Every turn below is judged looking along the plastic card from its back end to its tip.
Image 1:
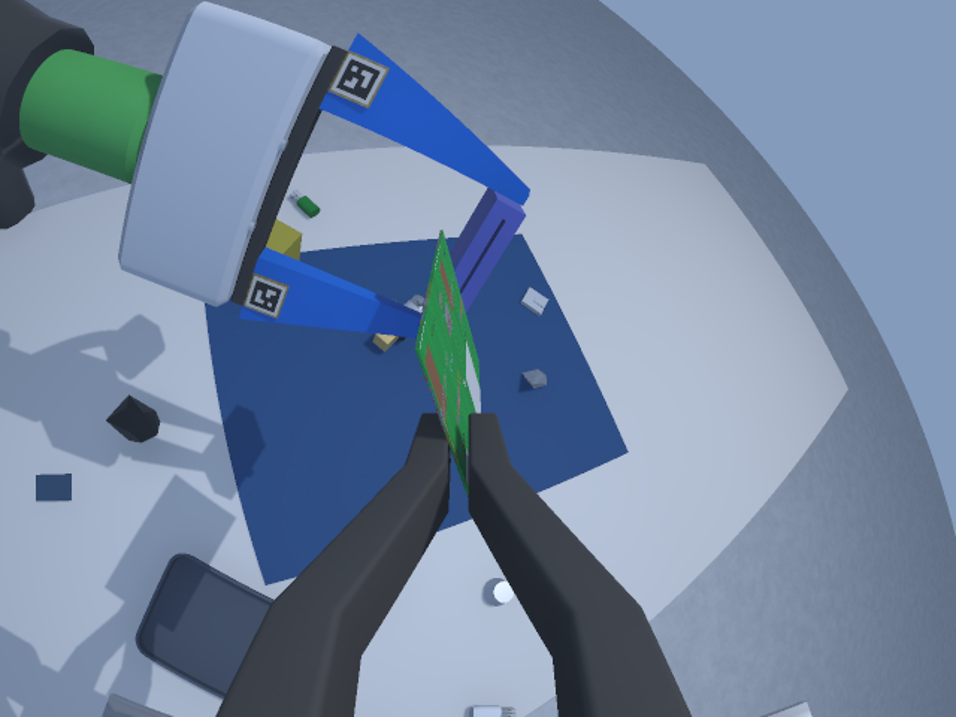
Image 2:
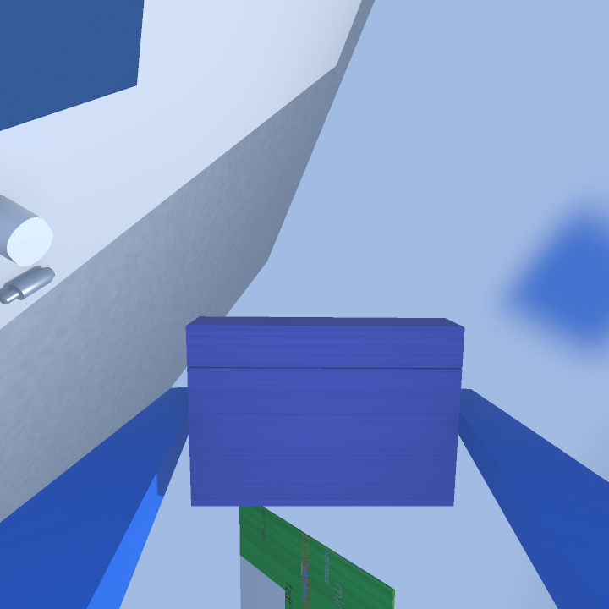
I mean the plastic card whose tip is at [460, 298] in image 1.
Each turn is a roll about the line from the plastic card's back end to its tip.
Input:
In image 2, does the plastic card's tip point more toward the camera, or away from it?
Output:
toward
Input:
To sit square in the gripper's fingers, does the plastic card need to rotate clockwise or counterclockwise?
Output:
clockwise
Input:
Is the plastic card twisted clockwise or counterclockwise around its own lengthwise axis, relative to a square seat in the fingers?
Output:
counterclockwise
